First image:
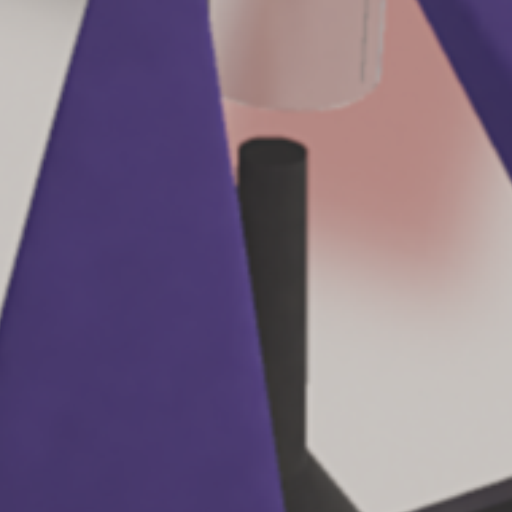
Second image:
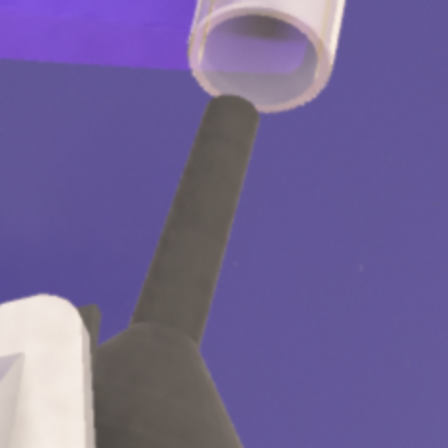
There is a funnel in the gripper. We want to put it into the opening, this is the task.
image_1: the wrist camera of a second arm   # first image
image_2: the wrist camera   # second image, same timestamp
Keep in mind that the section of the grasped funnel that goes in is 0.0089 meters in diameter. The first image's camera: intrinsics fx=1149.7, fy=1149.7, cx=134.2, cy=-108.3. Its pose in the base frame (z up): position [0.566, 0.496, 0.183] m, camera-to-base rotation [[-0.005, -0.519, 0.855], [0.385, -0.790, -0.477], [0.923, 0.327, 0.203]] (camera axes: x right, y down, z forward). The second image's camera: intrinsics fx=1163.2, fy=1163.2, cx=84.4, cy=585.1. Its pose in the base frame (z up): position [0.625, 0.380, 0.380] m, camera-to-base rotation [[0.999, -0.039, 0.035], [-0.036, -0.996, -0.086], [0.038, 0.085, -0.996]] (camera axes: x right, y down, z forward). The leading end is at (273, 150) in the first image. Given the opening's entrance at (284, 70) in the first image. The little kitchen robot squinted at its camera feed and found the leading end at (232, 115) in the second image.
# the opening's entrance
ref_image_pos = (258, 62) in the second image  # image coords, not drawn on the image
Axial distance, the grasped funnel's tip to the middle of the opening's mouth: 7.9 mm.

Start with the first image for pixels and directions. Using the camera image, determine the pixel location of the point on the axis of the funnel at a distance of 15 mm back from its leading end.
(269, 285)
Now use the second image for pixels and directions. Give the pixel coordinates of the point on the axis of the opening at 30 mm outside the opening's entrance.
(216, 258)
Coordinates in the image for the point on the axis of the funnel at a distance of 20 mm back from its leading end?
(192, 243)
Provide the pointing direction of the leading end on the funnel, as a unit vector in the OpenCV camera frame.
[0.28, -0.91, 0.30]
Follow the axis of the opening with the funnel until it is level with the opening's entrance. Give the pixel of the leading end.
(242, 66)
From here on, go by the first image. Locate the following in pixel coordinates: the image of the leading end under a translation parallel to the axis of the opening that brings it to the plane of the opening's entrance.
(275, 78)
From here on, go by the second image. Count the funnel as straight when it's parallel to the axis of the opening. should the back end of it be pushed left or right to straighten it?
right
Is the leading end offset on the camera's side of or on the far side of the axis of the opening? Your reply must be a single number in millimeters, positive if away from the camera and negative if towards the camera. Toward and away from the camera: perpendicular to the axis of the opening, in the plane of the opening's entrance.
1.1
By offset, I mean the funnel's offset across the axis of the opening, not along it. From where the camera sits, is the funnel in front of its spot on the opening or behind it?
behind
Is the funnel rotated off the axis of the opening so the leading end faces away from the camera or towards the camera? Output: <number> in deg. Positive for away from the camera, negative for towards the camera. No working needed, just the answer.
-0.1
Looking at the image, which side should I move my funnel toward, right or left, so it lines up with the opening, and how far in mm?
Right, 1.8 mm
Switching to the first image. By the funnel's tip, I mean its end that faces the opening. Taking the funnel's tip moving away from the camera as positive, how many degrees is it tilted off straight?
4.0°
